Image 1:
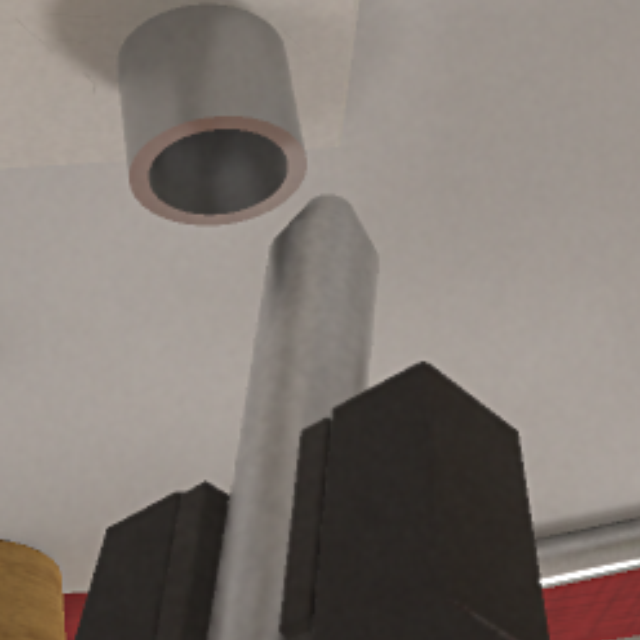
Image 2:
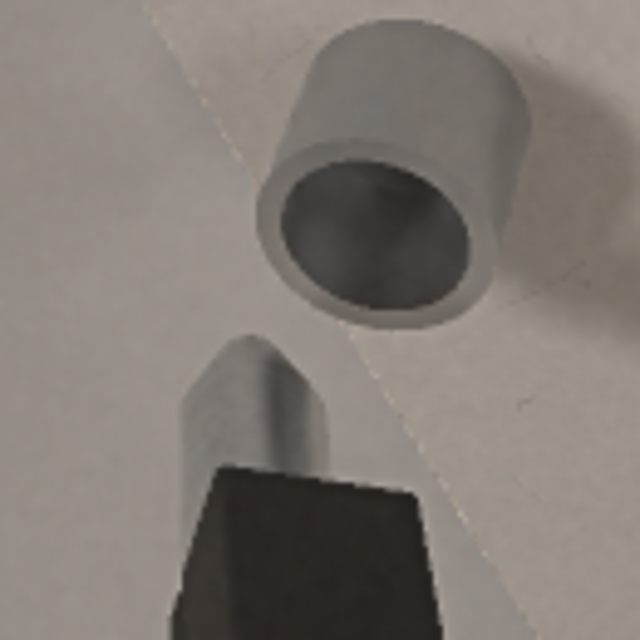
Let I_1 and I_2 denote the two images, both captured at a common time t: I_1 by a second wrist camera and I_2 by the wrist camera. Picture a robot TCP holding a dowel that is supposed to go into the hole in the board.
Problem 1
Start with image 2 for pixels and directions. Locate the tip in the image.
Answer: (249, 360)
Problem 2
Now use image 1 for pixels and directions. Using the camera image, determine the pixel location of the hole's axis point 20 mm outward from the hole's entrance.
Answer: (253, 404)
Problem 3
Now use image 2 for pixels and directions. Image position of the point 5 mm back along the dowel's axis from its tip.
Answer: (251, 425)
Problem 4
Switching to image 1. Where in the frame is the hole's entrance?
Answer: (219, 173)
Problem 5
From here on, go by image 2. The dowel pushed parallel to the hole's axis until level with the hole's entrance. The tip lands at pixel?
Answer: (274, 292)
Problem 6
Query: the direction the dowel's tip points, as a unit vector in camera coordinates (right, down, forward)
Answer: [0.01, -0.52, 0.85]
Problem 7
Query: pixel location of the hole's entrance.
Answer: (374, 237)
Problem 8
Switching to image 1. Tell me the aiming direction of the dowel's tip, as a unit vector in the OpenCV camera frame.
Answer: [0.02, -0.77, 0.64]
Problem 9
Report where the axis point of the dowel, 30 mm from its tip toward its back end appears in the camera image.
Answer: (285, 575)
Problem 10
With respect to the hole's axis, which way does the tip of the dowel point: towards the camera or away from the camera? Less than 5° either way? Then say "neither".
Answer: Away
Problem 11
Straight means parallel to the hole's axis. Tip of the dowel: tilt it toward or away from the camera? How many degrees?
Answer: Toward, 8°
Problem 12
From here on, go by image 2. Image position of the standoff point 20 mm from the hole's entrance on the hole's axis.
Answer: (288, 502)
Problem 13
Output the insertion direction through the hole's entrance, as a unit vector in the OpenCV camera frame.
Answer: [0.28, -0.54, 0.80]
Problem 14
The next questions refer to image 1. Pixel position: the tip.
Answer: (330, 211)
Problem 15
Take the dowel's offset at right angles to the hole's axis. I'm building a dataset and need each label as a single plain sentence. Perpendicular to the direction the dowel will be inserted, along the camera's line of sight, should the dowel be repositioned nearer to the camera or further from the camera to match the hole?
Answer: It should be repositioned further from the camera.
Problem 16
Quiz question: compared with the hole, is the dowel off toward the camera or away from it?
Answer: Toward it
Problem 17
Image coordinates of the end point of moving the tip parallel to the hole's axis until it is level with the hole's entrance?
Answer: (318, 151)
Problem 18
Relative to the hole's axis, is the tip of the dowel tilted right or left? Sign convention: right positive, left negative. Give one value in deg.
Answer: 14
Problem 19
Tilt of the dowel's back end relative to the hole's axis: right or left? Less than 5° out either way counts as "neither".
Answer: Left
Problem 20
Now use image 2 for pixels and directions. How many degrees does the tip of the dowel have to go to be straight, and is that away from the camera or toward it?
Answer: 6°, toward the camera
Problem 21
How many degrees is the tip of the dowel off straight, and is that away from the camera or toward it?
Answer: 6°, away from the camera
